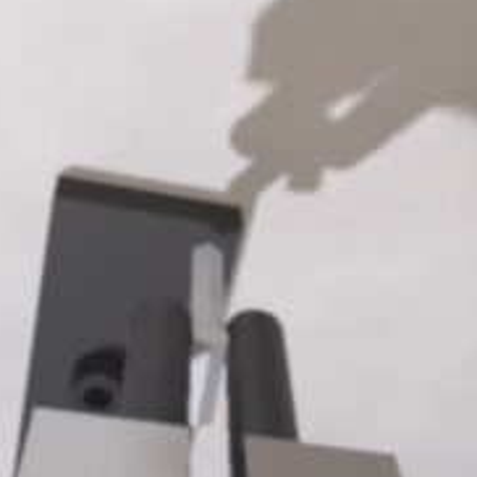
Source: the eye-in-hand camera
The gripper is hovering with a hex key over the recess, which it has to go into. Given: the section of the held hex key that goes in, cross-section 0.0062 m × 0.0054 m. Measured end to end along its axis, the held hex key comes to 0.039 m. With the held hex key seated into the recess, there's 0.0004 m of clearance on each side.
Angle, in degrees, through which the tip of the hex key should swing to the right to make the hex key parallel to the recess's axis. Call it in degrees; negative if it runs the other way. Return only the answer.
-1
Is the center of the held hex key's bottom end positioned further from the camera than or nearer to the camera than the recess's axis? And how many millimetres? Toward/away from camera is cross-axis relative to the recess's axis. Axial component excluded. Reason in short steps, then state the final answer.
Tip at (206, 256), recess at (97, 398)
Gap along the axis ≈ 0.5 mm
Pushed straight in, it lands at (206, 255)
Its miss has a component of 148.8 px nearer to the camera
Scale that way ≈ 4.03 px/mm
Offset = 148.8 / 4.03 = 36.9 mm
Answer: nearer, 36.9 mm
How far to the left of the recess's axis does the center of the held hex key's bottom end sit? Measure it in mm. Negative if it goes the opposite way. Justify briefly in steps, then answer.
Tip at (206, 256), recess at (97, 398)
Gap along the axis ≈ 0.5 mm
Pushed straight in, it lands at (206, 255)
Its miss has a component of 99.9 px to the right
Scale that way ≈ 5.05 px/mm
Offset = 99.9 / 5.05 = 19.8 mm
Answer: -19.8
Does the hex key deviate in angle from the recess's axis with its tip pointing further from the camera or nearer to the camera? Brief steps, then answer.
Tip at (206, 256)
30 mm back along its center line: (207, 335)
If it were straight, that would be at (207, 355)
The difference has a component of 19.8 px nearer to the camera
At about 4.84 px/mm, that's 19.8 / 4.84 = 4.1 mm
Its tail end leans asin(4.1 / 30) = 8° that way, so its tip points further from the camera
Answer: further
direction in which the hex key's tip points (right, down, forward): [0.01, -0.44, 0.90]
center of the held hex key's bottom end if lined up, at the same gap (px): (97, 399)
